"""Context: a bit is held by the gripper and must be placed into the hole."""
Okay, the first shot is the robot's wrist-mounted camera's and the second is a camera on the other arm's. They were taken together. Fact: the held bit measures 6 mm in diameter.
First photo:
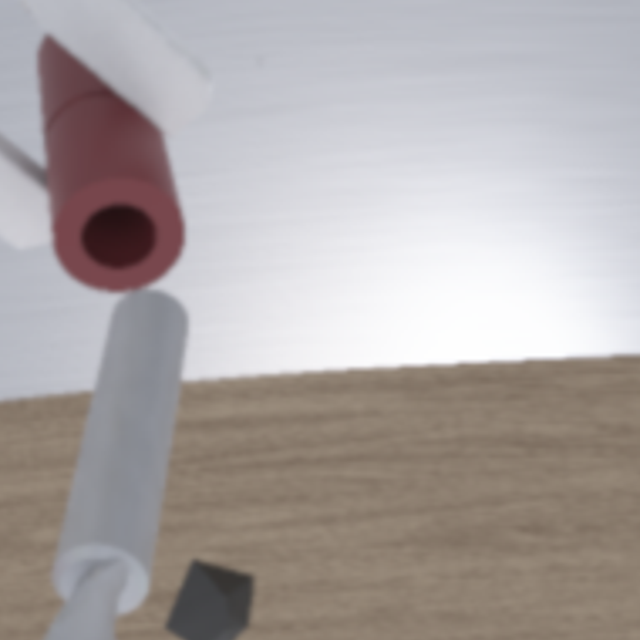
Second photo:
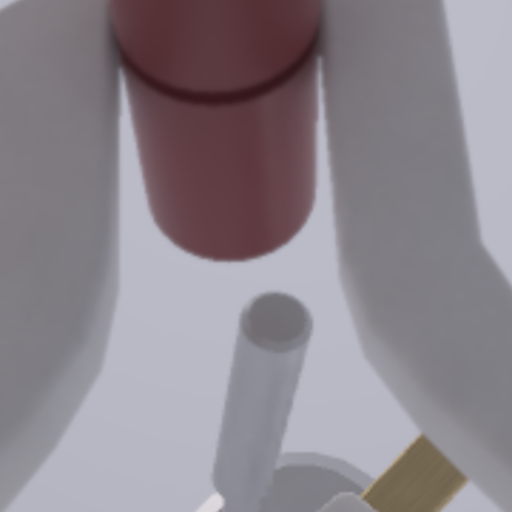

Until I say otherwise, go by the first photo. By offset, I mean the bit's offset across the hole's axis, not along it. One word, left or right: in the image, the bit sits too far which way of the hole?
right
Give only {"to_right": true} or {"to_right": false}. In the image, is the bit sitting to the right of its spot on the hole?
{"to_right": true}
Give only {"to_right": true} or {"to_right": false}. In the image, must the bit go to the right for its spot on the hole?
{"to_right": false}
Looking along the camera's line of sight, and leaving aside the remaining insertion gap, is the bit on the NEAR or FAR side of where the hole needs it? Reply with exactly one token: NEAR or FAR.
NEAR
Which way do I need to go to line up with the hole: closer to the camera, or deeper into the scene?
Deeper into the scene.
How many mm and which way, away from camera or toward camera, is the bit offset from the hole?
2.8 mm toward the camera.
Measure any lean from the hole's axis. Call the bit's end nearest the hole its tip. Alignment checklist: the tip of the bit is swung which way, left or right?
right
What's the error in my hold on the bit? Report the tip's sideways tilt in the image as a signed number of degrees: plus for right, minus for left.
11°
